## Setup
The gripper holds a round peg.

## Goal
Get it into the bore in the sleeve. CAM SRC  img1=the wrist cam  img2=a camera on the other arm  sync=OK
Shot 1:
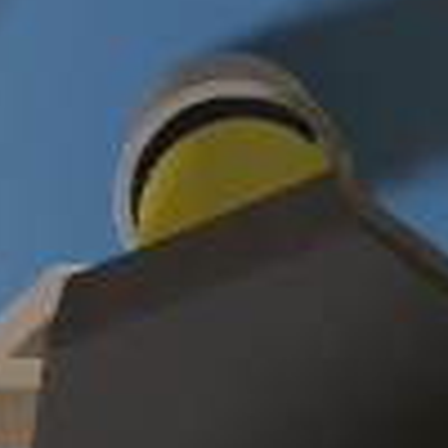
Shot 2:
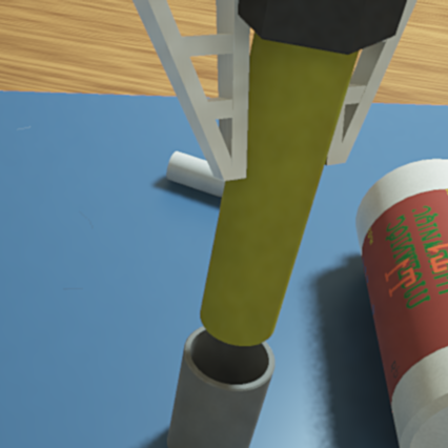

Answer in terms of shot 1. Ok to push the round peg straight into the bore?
Yes. It's lined up and straight, so guide it straight in.
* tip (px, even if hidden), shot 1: (242, 217)
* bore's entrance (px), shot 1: (235, 199)
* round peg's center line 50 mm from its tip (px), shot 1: (270, 343)
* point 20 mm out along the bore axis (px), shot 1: (243, 234)
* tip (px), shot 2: (236, 324)
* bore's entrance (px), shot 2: (229, 354)
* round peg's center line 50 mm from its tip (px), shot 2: (282, 137)
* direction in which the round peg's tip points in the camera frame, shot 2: [-0.08, 0.75, 0.65]
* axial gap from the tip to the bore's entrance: 10.6 mm
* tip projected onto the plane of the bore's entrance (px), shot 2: (228, 354)
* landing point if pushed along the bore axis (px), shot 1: (238, 199)
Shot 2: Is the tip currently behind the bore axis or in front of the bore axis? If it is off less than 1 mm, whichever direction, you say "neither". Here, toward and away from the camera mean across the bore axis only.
neither
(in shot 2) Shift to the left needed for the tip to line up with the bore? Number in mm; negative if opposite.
-0.2
